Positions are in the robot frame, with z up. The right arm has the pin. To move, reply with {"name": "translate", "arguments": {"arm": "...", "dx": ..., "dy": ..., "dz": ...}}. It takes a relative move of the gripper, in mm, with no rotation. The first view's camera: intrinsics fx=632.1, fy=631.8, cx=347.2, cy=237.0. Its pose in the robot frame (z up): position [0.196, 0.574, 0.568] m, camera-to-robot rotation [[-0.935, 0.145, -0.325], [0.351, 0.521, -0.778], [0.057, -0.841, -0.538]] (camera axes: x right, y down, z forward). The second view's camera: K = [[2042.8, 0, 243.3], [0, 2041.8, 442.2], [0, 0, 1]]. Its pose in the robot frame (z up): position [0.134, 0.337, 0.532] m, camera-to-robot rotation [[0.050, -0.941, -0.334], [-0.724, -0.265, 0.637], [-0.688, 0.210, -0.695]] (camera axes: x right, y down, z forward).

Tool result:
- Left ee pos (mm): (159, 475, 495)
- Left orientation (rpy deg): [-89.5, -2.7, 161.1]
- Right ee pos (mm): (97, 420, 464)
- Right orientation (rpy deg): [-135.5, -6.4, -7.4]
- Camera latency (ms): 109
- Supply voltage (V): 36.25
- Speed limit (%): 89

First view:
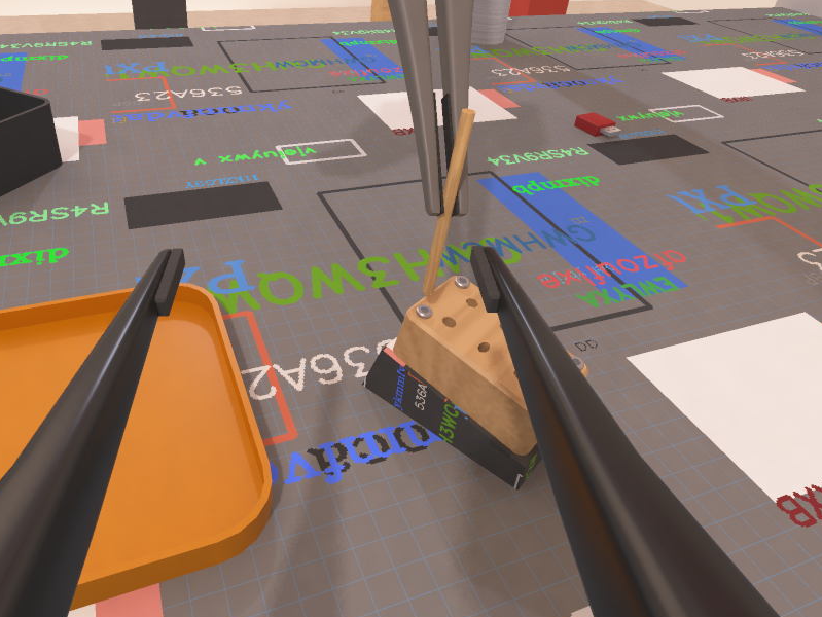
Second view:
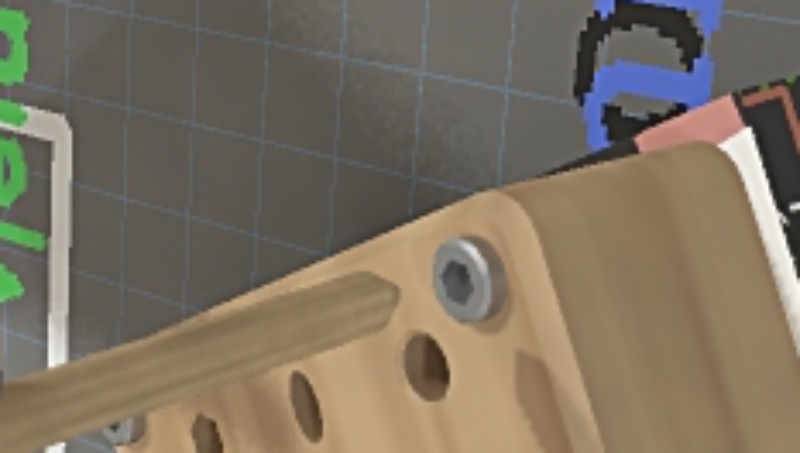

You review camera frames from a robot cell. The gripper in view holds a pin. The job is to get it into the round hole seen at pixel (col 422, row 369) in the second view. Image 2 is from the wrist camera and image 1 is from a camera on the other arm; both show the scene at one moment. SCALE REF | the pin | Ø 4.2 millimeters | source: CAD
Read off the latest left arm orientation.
[-89.5, -2.7, 161.1]
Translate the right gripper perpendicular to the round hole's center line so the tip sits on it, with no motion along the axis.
{"name": "translate", "arguments": {"arm": "right", "dx": -9, "dy": 6, "dz": -2}}
